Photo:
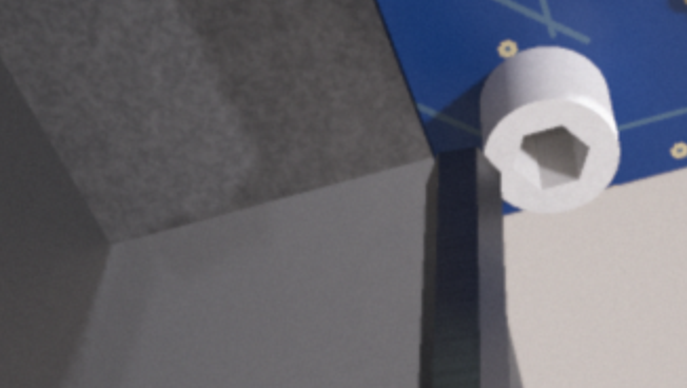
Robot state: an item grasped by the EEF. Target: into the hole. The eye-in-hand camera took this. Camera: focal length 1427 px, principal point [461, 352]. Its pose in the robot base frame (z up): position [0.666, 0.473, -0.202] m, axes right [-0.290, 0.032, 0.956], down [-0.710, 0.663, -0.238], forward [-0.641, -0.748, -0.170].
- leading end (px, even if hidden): [463, 175]
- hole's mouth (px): [551, 158]
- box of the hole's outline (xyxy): [514, 126, 588, 188]
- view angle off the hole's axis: 34.2 deg
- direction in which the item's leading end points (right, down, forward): [0.00, -0.61, 0.79]
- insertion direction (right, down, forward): [-0.03, -0.66, 0.75]
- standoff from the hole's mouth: 1.3 mm
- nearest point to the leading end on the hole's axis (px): [552, 165]
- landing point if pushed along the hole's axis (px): [463, 168]
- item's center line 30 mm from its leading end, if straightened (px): [474, 370]
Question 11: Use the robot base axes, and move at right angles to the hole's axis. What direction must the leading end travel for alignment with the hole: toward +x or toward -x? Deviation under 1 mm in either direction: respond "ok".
-x
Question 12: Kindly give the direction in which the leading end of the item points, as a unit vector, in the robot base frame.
[-0.07, -1.00, 0.01]
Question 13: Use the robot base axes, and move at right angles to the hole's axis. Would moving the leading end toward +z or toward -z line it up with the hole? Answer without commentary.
+z
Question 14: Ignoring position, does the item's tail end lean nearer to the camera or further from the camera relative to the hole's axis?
nearer
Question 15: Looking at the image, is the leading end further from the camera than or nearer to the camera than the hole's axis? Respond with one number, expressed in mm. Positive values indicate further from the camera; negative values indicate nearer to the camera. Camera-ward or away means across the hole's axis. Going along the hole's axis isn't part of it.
0.1
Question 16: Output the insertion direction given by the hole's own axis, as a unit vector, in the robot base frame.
[0.00, -1.00, 0.00]
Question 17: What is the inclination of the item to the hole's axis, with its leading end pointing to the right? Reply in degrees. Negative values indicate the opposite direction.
1.4
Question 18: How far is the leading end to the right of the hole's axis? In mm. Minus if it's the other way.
-9.3
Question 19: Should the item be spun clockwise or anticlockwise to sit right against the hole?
anticlockwise
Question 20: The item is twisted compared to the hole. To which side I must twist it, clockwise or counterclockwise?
Counterclockwise
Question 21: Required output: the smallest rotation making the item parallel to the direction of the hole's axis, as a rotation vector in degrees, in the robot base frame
[1, 0, 4]
